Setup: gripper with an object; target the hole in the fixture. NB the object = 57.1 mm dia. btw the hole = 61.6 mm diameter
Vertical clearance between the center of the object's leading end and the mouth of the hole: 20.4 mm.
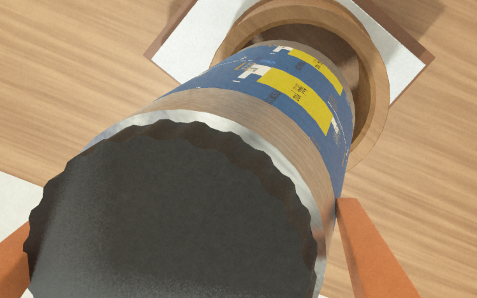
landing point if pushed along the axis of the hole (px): [282, 102]
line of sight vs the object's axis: 16°

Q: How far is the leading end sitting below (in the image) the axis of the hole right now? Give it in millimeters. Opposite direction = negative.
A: 1.7

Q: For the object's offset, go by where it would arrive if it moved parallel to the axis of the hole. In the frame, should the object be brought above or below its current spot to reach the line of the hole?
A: Above

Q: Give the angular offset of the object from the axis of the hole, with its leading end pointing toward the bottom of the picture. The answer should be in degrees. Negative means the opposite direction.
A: 0
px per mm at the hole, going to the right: 2.4
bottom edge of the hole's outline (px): [297, 168]

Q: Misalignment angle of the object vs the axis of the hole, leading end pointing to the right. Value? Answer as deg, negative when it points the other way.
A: 8

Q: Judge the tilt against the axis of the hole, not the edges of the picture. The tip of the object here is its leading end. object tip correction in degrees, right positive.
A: -8
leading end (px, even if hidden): [281, 113]
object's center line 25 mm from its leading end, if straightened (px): [279, 130]

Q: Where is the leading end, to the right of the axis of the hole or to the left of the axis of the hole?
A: left

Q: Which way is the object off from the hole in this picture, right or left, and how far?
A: Left, 6.2 mm
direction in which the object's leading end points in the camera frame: [0.14, -0.24, 0.96]
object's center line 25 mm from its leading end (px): [269, 129]
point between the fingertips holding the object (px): [207, 205]
